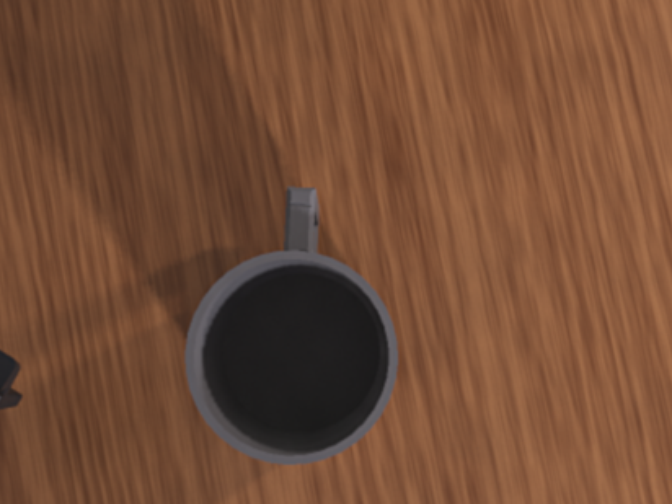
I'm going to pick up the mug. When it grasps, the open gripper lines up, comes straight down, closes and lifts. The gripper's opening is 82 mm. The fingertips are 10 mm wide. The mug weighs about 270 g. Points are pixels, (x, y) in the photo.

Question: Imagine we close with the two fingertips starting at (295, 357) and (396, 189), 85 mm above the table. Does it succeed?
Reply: No
